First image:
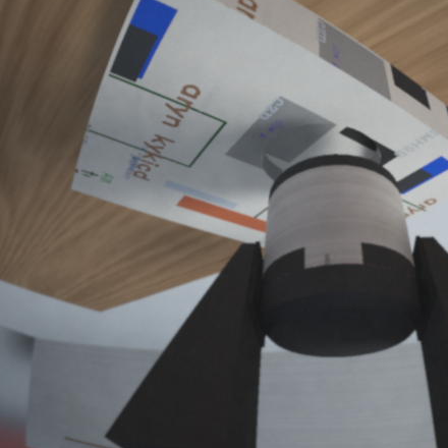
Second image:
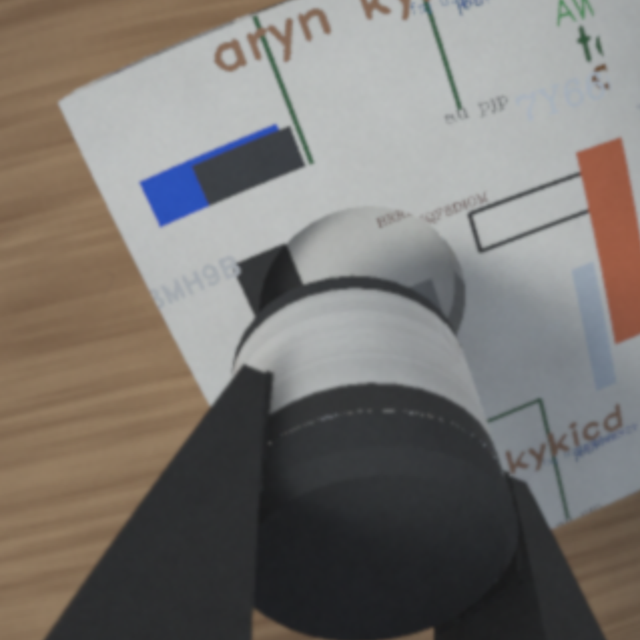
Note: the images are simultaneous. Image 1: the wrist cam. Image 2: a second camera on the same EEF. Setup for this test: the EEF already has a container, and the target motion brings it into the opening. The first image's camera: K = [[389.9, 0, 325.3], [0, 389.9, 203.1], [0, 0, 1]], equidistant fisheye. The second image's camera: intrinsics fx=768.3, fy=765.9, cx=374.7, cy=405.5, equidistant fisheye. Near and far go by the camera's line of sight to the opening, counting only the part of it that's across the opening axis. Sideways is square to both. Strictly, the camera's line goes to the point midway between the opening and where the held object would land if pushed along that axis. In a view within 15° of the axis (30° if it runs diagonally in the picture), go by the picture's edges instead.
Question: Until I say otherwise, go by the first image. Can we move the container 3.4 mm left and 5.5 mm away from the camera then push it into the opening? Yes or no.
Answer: No. Tilt the container's rear end 10° away from the camera, pivoting on its leading end. Then make that move, and push it straight in.

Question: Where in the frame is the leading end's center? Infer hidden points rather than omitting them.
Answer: (334, 196)

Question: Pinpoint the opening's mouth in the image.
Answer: (321, 162)

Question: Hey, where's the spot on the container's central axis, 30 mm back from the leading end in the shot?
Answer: (340, 301)

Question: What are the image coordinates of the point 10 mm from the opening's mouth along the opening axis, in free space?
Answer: (321, 191)

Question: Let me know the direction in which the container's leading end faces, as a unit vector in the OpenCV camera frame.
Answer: [-0.03, -0.77, 0.64]

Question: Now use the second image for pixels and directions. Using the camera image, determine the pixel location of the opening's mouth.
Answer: (364, 308)

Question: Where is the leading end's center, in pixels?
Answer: (346, 368)

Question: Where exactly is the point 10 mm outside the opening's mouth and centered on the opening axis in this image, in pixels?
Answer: (377, 333)

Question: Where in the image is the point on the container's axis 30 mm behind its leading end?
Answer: (367, 516)

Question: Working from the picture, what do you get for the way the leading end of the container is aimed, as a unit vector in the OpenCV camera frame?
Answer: [-0.11, -0.63, 0.77]

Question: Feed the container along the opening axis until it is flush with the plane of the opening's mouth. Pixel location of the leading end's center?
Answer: (331, 327)

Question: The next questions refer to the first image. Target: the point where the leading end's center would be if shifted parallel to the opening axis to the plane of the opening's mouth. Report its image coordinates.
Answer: (332, 150)
